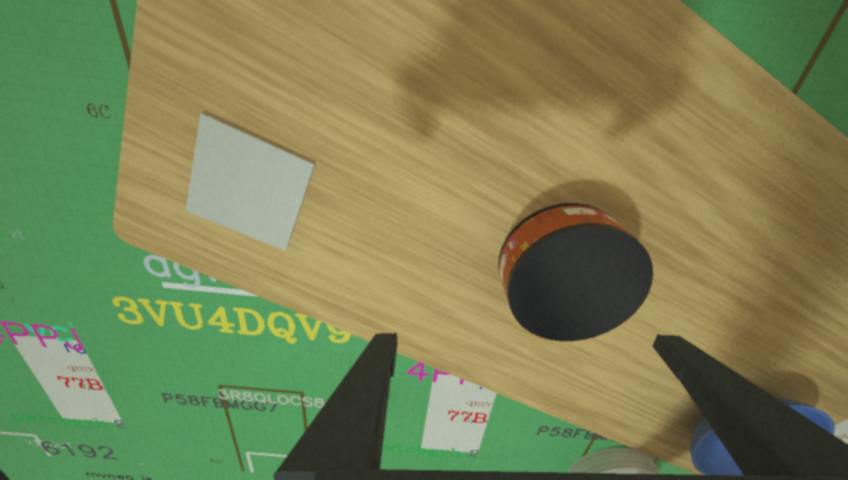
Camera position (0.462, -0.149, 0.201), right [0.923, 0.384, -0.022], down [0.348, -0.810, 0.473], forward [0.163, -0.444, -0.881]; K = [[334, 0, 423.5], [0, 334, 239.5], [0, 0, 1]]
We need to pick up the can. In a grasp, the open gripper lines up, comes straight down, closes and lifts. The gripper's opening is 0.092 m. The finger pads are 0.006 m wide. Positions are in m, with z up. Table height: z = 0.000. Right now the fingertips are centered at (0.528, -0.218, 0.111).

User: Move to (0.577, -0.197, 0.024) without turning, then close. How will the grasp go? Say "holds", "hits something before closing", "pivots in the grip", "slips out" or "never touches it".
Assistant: slips out

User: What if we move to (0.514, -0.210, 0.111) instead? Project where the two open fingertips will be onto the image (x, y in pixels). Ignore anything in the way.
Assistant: (367, 312) and (636, 313)

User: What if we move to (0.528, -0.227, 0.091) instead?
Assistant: (394, 318) and (612, 320)

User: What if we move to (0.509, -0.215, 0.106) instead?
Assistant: (351, 308) and (609, 309)

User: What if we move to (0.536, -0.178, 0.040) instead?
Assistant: (453, 186) and (639, 186)
